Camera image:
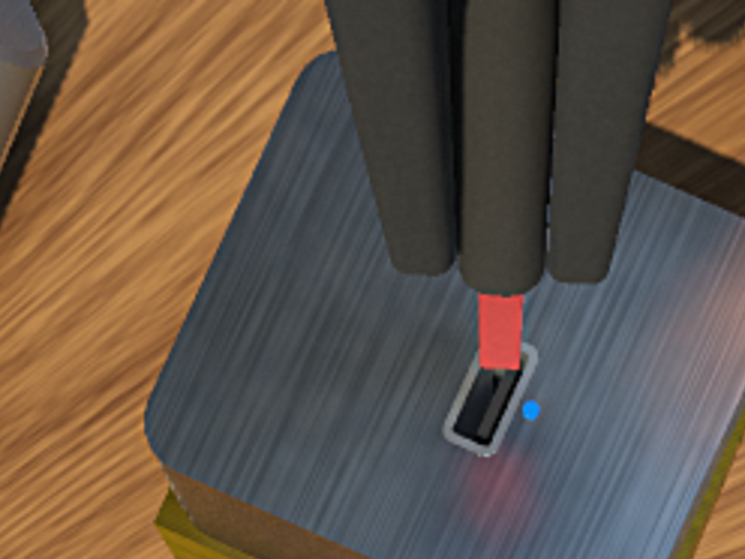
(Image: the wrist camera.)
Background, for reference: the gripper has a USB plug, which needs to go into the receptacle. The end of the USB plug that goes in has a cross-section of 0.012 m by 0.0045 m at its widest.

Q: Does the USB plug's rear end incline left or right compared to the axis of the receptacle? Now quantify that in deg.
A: 0.4° right
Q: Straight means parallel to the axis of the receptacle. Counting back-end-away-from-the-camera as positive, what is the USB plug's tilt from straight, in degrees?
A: 2.7 degrees
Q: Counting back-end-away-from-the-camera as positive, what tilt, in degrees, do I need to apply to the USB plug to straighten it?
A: -2.7 degrees
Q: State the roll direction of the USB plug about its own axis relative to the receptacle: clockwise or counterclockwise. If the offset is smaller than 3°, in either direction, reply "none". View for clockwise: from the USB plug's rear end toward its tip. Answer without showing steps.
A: counterclockwise
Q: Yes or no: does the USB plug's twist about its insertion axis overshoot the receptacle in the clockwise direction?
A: No
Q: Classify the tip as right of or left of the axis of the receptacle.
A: right
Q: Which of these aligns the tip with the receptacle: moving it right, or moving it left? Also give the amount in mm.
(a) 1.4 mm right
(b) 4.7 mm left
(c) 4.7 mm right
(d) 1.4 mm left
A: d
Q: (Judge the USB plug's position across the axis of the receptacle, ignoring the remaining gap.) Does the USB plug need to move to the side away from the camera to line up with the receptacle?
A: No
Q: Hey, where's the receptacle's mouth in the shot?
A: (490, 393)
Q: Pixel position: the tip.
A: (502, 319)
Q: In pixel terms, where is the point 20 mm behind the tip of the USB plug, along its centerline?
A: (504, 152)
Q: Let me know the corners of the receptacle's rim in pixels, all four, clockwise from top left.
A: (493, 338), (530, 355), (488, 448), (450, 431)
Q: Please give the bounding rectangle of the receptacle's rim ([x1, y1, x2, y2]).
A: [450, 338, 530, 448]
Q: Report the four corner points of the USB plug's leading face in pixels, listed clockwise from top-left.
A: (485, 267), (525, 269), (519, 371), (479, 368)
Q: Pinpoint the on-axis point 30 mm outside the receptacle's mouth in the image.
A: (488, 177)
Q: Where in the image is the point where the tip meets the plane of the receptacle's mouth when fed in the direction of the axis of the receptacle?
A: (502, 371)
